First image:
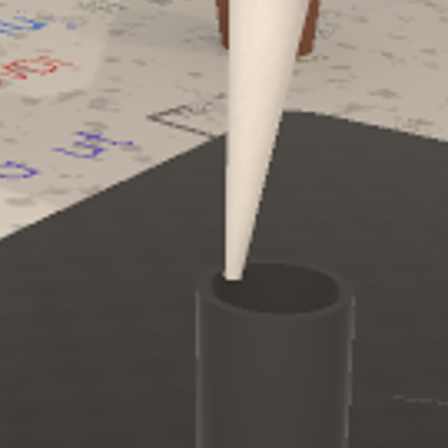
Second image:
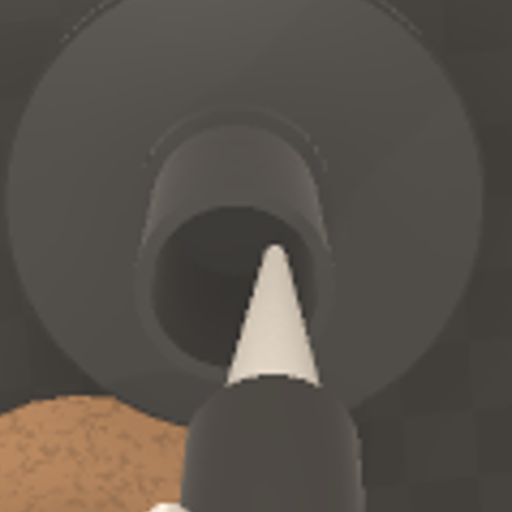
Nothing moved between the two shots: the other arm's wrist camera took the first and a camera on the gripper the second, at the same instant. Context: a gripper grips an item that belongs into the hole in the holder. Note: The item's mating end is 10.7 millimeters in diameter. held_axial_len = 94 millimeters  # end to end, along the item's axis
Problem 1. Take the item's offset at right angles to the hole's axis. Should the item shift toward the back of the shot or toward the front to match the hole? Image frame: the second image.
Toward the back

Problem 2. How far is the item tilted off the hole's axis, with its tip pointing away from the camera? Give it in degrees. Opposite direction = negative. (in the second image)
-10

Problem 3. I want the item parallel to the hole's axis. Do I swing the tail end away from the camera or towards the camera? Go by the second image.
towards
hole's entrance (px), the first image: (275, 287)
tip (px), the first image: (232, 278)
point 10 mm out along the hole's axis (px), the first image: (277, 217)
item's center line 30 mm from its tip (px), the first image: (262, 49)
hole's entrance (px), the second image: (234, 287)
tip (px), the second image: (275, 254)
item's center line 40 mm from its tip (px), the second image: (272, 450)
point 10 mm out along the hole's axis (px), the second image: (234, 314)
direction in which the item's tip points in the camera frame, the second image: [-0.03, -0.38, 0.92]
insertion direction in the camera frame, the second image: [-0.06, -0.21, 0.98]
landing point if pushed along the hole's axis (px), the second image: (274, 251)
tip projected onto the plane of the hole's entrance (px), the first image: (232, 288)
